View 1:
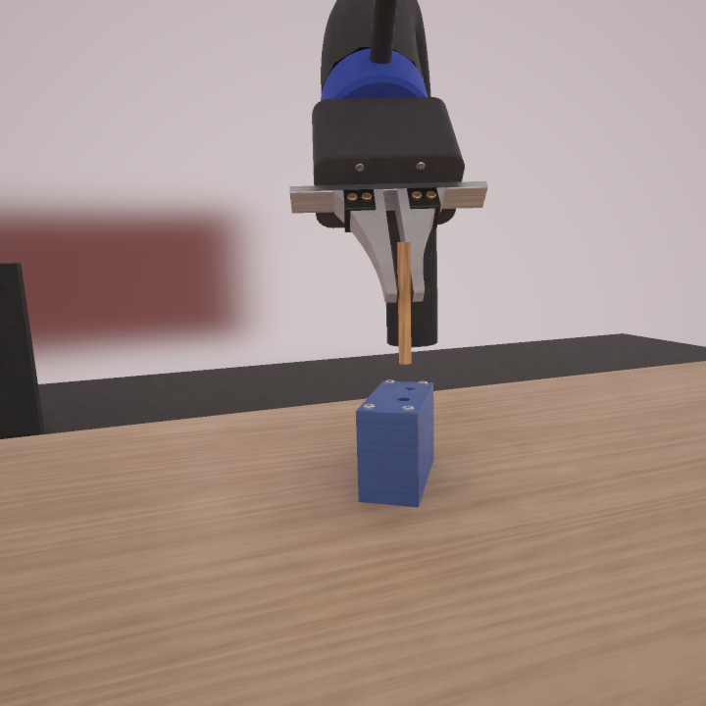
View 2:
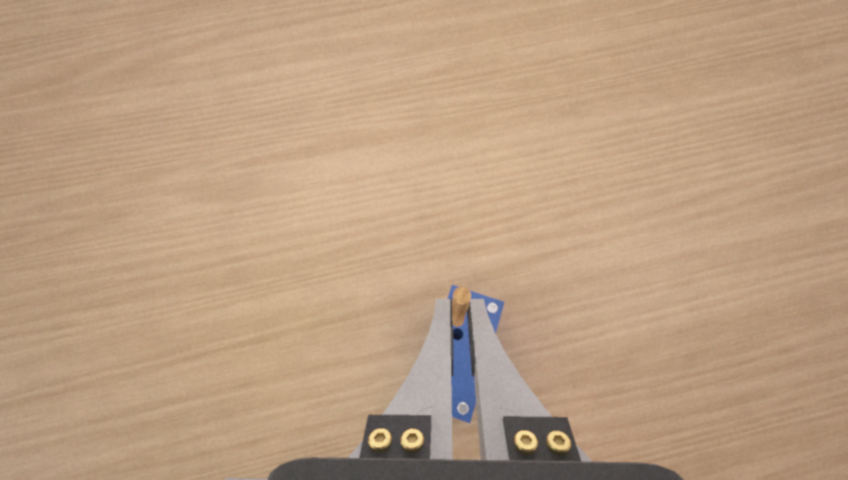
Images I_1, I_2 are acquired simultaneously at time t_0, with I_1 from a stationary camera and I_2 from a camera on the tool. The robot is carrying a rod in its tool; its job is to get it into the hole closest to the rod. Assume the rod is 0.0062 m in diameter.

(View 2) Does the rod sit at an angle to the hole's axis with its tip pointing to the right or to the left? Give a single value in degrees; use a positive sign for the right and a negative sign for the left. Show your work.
Tip at (457, 320)
50 mm back along its center line: (461, 300)
If it were straight, that would be at (461, 300)
The difference has a component of 0.6 px to the left
At about 2.71 px/mm, that's 0.6 / 2.71 = 0.2 mm
Its tail end leans asin(0.2 / 50) = 0° that way
Answer: 0
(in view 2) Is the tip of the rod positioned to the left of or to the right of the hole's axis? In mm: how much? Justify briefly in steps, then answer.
Tip at (457, 320), hole at (457, 334)
Gap along the axis ≈ 20.1 mm
Pushed straight in, it lands at (456, 325)
Its miss has a component of 0.8 px to the left
Scale that way ≈ 1.88 px/mm
Offset = 0.8 / 1.88 = 0.4 mm
Answer: left, 0.4 mm
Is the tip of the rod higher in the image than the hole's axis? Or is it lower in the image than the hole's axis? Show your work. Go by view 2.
Tip at (457, 320), hole at (457, 334)
Gap along the axis ≈ 20.1 mm
Pushed straight in, it lands at (456, 325)
Its miss has a component of 8.3 px toward the top of the picture
Scale that way ≈ 1.92 px/mm
Offset = 8.3 / 1.92 = 4.3 mm
Answer: higher
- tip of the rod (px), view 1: (405, 363)
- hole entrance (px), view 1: (403, 399)
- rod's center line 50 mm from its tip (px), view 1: (404, 262)
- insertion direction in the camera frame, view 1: [0.03, 0.98, 0.18]
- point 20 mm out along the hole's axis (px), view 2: (458, 329)
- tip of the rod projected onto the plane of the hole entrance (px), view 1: (405, 401)
